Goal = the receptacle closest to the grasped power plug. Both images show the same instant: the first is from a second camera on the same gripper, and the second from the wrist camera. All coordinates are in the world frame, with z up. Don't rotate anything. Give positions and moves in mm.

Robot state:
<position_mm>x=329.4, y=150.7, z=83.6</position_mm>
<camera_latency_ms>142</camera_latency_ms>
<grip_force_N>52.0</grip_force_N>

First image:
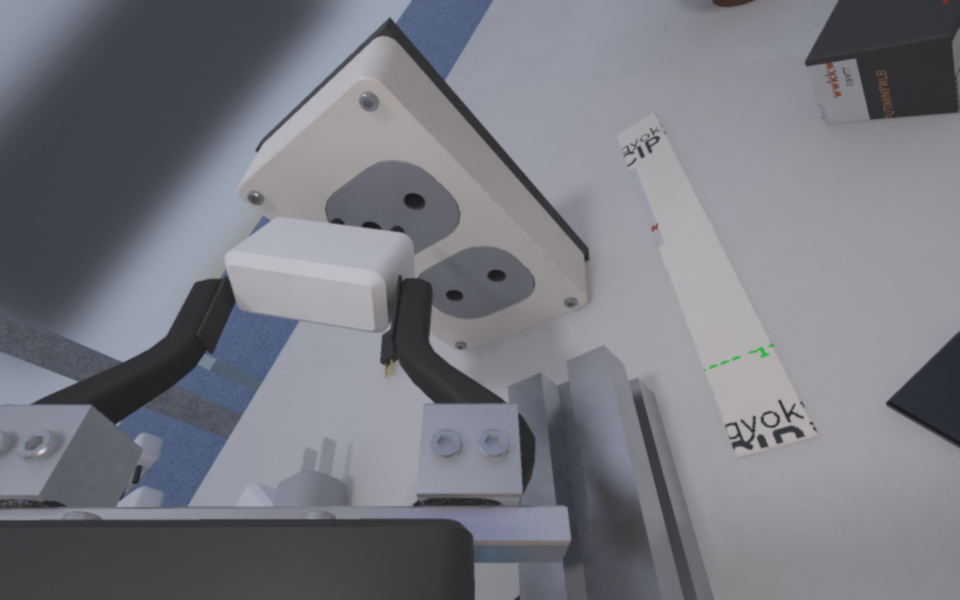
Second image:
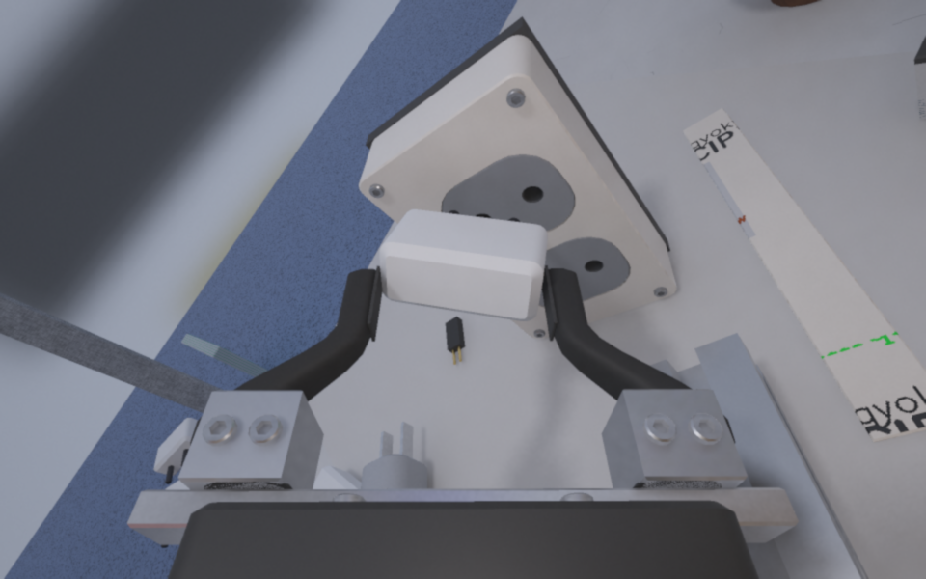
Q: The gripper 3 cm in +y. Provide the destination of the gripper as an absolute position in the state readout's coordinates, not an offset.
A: x=329.4, y=180.7, z=83.6
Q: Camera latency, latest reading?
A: 142 ms
